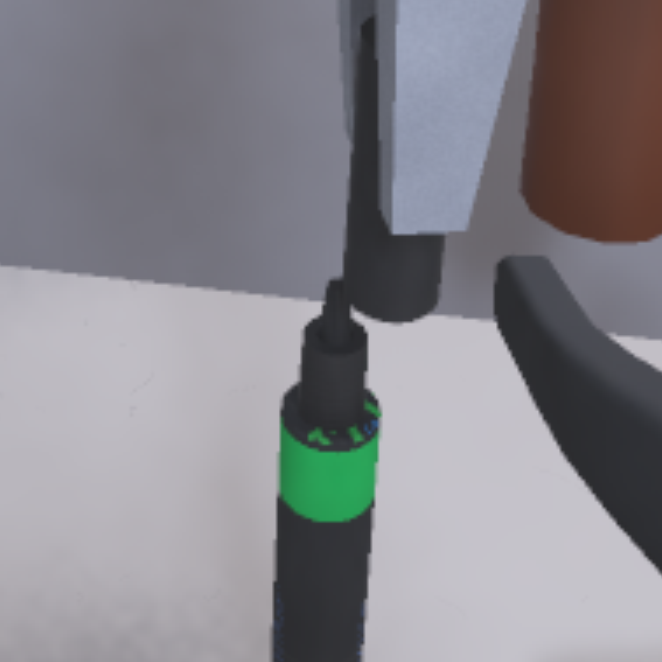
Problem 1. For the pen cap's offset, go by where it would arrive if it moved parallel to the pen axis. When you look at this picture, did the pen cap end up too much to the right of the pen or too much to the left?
right

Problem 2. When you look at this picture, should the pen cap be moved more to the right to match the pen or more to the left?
left

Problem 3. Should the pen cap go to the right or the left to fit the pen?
It should go to the left.

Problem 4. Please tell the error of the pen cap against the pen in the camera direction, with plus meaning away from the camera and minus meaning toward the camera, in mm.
-4.1 mm

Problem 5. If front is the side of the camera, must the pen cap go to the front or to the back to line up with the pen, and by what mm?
To the back, 4.1 mm.
